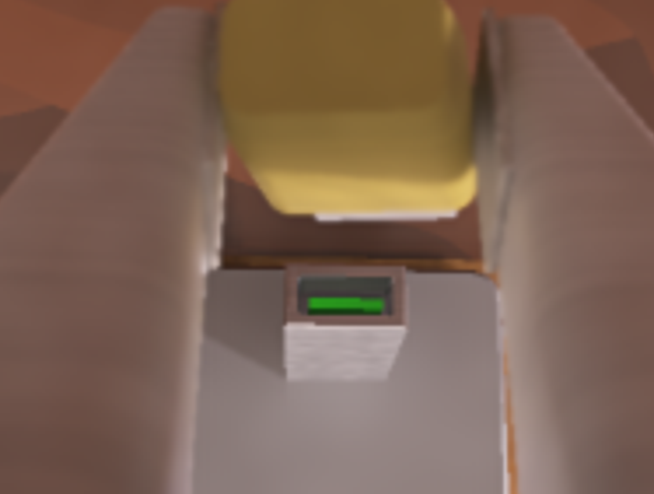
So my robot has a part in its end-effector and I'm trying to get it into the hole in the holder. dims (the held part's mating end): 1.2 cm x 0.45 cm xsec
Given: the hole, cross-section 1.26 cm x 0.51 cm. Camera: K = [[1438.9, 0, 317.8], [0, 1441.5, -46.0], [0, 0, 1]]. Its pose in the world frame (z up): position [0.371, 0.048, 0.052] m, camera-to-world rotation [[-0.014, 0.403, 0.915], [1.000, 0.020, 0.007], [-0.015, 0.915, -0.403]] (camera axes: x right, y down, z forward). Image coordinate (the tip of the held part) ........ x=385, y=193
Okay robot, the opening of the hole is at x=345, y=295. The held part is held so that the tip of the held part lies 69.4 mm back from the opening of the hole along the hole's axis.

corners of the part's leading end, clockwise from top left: x=316, y=169, x=455, y=166, x=456, y=218, x=315, y=221
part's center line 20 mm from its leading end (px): x=359, y=123
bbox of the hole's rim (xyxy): [297, 275, 394, 316]
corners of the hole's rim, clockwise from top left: x=298, y=275, x=393, y=276, x=394, y=316, x=297, y=314
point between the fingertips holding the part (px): x=352, y=58
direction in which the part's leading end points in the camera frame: [0.14, 0.41, 0.90]
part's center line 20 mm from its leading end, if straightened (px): x=401, y=124
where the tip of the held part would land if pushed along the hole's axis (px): x=355, y=328
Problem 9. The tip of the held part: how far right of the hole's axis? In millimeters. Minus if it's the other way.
1.2
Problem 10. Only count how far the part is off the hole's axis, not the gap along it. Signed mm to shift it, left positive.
1.2 mm
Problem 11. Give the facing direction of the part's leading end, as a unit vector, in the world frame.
[0.99, 0.15, 0.01]
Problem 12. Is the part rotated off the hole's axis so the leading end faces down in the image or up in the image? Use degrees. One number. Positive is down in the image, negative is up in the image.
0
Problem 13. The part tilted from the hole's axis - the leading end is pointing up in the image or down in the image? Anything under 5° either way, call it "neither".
neither
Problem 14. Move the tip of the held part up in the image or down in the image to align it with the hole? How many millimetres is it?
4.2 mm up
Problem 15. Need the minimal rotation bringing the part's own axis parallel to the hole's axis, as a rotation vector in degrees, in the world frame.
[0, 0, -9]
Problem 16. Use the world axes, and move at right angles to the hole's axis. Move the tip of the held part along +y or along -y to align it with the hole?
-y
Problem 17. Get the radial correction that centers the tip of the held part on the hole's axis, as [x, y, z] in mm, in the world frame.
[0.0, -1.2, -4.2]
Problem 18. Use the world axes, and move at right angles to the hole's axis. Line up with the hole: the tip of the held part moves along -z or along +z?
-z
